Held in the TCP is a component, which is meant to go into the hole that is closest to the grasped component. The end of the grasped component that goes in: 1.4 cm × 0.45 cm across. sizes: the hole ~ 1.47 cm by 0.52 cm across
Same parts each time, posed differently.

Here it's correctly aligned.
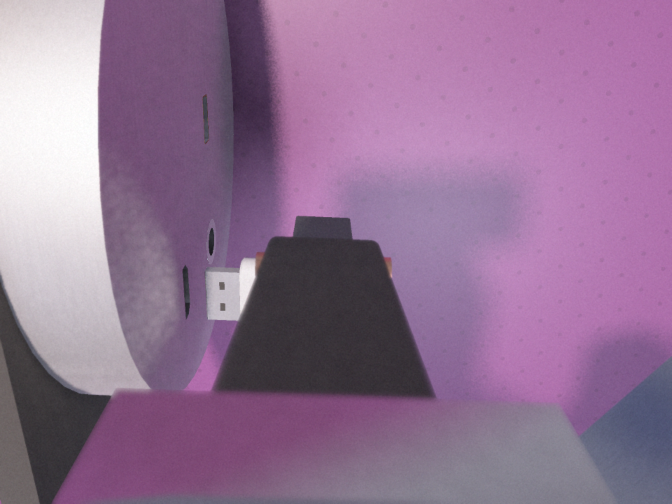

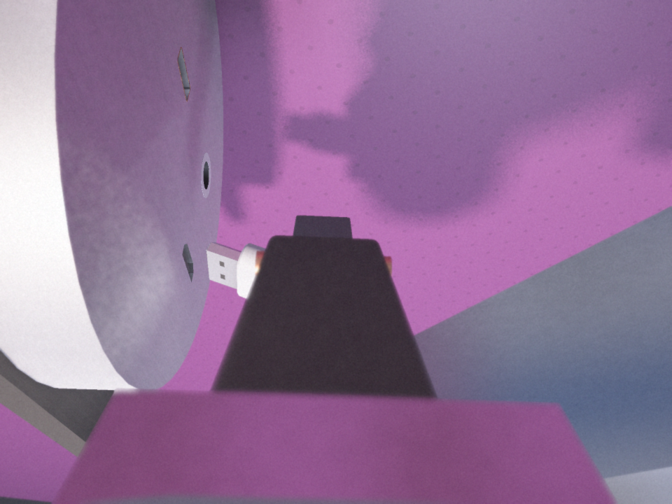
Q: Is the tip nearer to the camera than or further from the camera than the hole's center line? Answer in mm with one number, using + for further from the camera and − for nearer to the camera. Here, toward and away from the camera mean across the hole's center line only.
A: -9

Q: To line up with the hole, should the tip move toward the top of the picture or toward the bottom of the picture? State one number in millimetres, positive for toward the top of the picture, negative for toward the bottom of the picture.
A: -1

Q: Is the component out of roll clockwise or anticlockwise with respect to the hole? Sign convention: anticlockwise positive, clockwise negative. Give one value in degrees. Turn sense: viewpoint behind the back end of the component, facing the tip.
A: -2
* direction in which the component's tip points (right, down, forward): [-0.95, -0.32, 0.07]
